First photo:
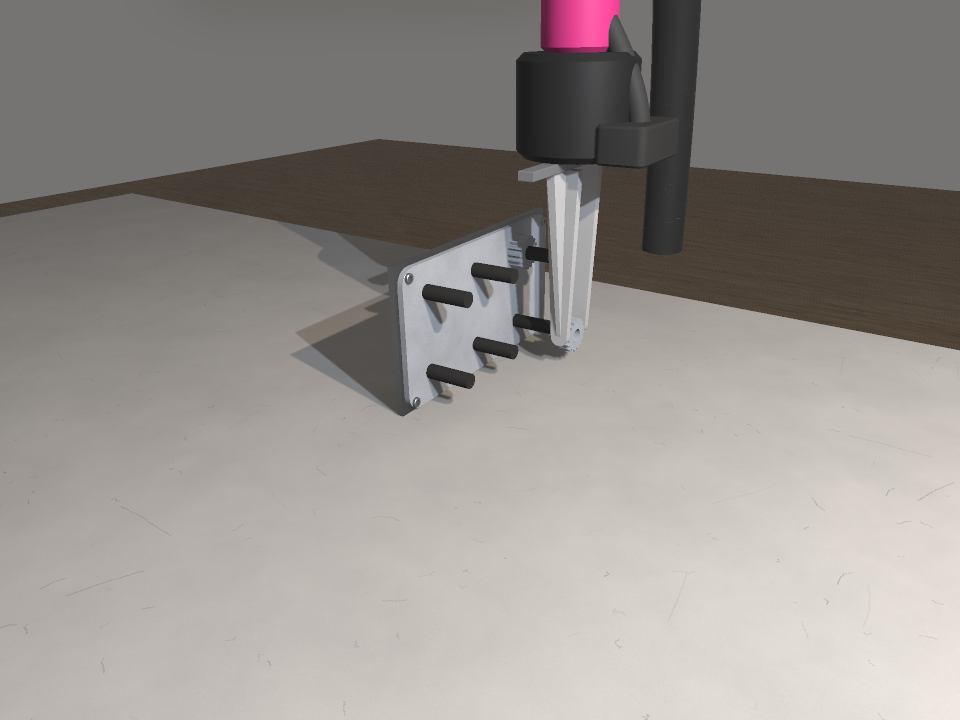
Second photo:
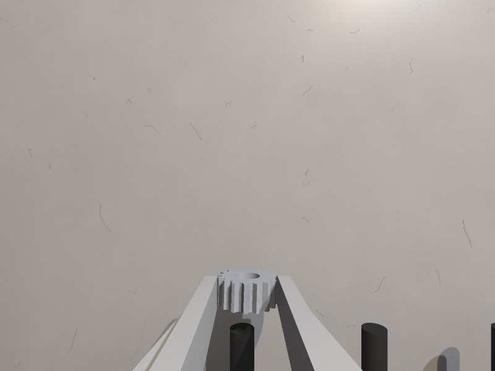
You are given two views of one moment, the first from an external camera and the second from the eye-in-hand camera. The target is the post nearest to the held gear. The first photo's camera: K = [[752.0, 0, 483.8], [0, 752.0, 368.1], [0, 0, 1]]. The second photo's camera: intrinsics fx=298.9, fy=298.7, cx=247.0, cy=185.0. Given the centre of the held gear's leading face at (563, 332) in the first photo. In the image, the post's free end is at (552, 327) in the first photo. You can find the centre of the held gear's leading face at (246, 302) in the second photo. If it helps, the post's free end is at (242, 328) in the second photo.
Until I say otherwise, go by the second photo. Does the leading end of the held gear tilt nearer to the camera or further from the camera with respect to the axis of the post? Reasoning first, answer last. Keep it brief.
If it were straight, the held gear would be seen about 69° from end-on
It's seen about 71° from end-on
Its rear end leans 71 - 69 = 2° further from the camera, so its leading end points nearer to the camera
So: nearer
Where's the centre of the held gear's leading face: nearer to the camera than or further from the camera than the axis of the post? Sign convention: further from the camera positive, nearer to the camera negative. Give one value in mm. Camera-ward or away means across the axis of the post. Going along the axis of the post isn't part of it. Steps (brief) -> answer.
The second photo: leading end at (246, 302), post at (242, 328)
The first photo: leading end at (563, 332), post at (552, 327)
Let g be the gap along the axis, d the offset away from the second photo's camera, and s the offset to the right in the second photo
s ≈ 1.8 mm
In the second photo it looks 9.4 mm out along the axis: 0.9 g + 0.43 d = 9.4
In the first photo it looks 1.6 mm across the axis (down is positive): 0.91 d + 0.41 s = 1.6
Solving: g = 10.0 mm, d = 0.9 mm
So: 0.9
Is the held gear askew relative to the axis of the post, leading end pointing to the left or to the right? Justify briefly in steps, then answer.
Leading end at (246, 302)
10 mm back along its center line: (247, 277)
If it were straight, that would be at (246, 277)
The difference has a component of 0.7 px to the right
At about 2.49 px/mm, that's 0.7 / 2.49 = 0.3 mm
Its rear end leans asin(0.3 / 10) = 2° that way, so its leading end points to the left
So: left
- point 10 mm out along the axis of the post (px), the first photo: (564, 330)
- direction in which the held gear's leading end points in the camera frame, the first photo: [-0.82, -0.25, 0.51]
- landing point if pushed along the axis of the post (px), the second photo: (246, 327)
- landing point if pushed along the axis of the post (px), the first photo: (550, 329)
